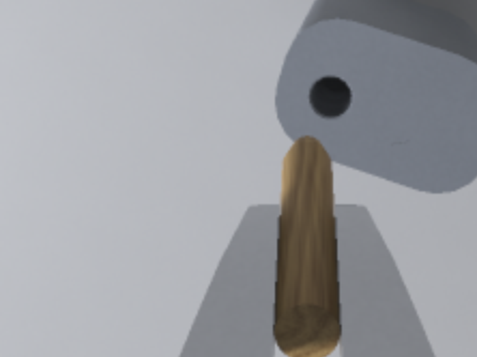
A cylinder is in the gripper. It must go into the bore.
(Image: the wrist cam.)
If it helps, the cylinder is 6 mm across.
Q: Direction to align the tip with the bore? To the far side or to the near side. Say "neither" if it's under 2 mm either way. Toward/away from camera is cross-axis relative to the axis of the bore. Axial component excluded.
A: far side
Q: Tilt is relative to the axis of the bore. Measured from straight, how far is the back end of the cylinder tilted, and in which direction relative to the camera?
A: 9°, away from the camera
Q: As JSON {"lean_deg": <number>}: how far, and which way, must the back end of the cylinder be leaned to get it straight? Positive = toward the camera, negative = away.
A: {"lean_deg": 9}
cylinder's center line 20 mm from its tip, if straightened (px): (286, 217)
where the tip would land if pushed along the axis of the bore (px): (329, 77)
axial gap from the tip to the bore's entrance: 33.6 mm
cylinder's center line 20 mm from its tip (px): (307, 254)
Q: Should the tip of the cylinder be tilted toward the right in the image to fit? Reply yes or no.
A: yes
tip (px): (307, 150)
